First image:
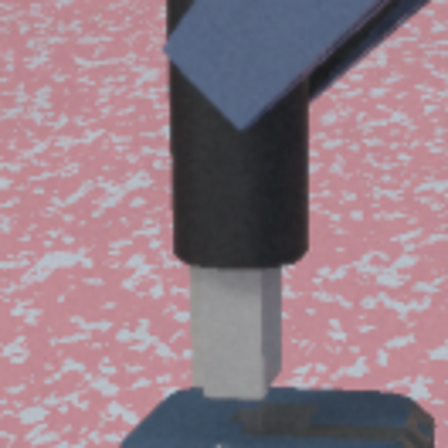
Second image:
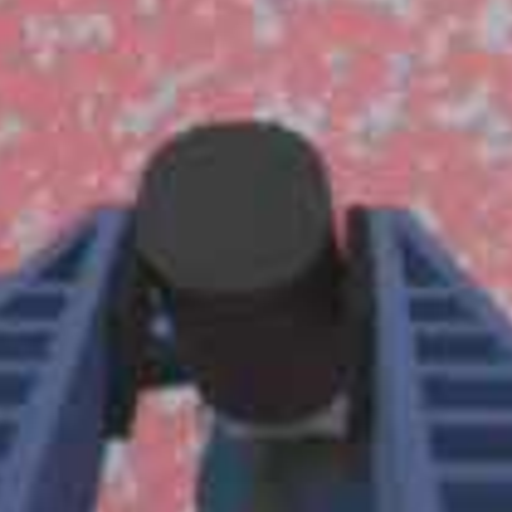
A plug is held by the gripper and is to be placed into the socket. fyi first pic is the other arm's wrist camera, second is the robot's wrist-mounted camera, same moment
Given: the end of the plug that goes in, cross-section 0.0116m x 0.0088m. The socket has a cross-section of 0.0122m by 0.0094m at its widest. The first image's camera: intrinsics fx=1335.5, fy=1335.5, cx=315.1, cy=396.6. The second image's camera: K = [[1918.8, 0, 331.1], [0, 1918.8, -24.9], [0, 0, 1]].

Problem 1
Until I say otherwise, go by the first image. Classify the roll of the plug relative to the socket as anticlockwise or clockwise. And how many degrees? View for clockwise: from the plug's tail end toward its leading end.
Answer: 0°
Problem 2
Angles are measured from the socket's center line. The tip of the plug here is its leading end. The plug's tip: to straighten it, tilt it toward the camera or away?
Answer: Toward, by 3°.
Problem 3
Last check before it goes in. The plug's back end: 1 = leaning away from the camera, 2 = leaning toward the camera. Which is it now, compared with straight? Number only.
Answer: 2
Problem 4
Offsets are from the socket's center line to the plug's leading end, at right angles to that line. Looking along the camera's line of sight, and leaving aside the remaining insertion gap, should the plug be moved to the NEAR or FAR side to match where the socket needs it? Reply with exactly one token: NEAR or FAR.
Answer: FAR
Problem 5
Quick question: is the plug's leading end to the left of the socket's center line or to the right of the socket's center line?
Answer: left
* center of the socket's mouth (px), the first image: (281, 417)
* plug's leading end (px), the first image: (244, 384)
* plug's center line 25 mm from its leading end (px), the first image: (241, 165)
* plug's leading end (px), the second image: (286, 403)
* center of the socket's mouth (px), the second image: (322, 455)
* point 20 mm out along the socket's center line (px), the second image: (316, 385)
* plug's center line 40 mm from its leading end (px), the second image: (243, 243)
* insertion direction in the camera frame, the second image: [0.02, 0.53, 0.85]
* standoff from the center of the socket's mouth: 4.7 mm
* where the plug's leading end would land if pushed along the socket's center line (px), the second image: (288, 419)
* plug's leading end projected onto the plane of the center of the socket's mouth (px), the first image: (245, 424)
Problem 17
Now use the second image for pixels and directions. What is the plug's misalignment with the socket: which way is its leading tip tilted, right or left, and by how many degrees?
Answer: Right, 3 degrees
